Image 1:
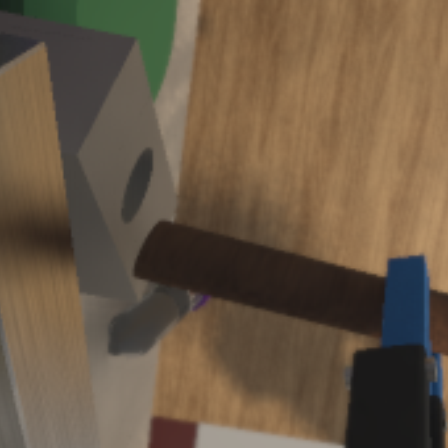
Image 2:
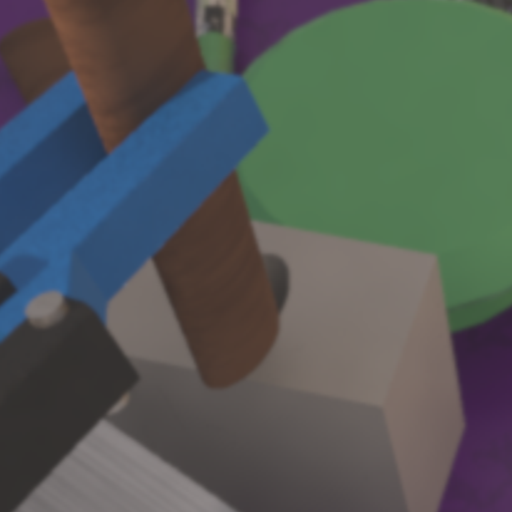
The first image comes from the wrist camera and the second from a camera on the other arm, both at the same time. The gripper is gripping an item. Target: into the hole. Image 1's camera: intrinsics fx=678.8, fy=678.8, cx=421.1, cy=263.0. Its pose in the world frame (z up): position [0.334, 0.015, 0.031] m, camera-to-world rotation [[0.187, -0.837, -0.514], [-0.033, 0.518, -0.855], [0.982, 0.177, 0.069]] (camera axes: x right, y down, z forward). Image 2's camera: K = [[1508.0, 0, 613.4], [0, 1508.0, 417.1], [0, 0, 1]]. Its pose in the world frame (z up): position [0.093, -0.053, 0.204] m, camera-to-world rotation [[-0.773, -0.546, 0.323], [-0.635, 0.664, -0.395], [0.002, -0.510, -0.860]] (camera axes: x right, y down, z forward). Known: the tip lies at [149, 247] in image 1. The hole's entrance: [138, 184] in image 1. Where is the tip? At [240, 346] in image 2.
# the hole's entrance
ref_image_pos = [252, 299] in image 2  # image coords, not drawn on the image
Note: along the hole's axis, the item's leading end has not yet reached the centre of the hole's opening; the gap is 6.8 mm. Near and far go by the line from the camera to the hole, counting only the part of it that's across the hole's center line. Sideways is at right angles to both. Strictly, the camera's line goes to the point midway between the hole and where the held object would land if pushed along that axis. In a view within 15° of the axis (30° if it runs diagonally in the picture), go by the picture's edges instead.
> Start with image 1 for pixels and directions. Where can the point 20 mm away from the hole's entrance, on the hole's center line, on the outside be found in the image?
[218, 199]
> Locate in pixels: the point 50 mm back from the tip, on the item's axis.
[349, 298]
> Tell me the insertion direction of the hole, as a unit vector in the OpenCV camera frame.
[-0.98, -0.18, -0.07]
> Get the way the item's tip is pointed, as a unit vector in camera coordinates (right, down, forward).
[-0.96, -0.25, -0.09]
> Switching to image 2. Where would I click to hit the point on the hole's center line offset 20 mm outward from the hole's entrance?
[229, 234]
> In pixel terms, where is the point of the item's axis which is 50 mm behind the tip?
[183, 183]
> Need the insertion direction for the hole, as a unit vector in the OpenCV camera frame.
[0.00, 0.51, 0.86]
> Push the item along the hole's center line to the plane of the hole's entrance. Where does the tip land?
[248, 367]
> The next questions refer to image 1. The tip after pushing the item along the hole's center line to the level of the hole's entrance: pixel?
[121, 242]
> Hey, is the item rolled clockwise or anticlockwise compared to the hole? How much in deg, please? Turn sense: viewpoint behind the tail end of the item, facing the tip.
clockwise, 17.2°
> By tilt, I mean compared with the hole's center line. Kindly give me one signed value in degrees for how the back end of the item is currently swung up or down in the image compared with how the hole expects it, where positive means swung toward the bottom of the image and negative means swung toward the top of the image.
+4.5°
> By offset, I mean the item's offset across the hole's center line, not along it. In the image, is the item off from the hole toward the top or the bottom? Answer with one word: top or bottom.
bottom
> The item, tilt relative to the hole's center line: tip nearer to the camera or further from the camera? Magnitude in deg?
nearer, 1.2°
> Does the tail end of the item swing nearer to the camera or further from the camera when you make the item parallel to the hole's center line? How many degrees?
nearer, 1.2°
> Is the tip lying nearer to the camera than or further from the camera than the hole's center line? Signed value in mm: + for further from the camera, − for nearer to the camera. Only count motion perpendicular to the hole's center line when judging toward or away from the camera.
-4.0
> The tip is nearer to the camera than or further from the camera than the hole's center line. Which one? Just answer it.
nearer
